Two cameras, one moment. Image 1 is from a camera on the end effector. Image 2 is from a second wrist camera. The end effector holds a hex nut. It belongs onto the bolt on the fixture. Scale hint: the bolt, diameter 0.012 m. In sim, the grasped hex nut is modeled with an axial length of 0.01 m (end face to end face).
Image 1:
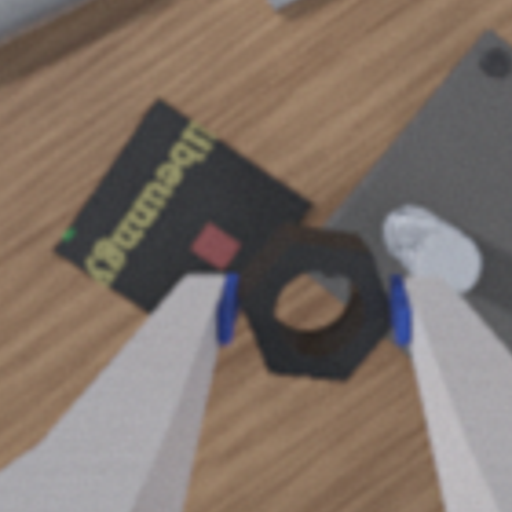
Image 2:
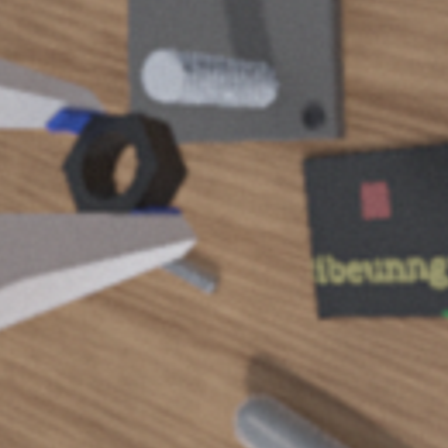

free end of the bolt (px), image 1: x=449, y=264
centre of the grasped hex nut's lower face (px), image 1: x=308, y=289
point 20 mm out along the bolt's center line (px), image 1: x=476, y=286
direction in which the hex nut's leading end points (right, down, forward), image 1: [-0.16, -0.23, 0.96]
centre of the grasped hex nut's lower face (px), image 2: x=141, y=172
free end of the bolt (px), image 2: x=161, y=75
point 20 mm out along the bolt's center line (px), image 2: x=101, y=69
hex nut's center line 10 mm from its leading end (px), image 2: x=108, y=166
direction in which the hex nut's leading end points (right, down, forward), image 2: [0.47, 0.19, 0.86]
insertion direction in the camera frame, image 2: [0.51, 0.03, 0.86]
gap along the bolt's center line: 27.0 mm
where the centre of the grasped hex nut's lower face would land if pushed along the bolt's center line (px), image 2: x=221, y=168
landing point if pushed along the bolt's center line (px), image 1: x=299, y=259

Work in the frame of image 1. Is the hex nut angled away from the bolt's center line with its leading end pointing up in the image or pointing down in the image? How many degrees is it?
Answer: 7.9° up

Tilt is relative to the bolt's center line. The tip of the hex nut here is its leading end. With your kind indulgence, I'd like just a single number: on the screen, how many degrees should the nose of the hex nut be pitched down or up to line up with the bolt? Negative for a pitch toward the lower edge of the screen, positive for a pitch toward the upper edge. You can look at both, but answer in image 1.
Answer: -7.9°

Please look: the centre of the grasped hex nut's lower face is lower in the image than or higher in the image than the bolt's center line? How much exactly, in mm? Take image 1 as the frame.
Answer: 1.3 mm higher

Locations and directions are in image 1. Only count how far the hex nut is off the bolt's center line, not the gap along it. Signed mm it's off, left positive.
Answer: 26.7 mm
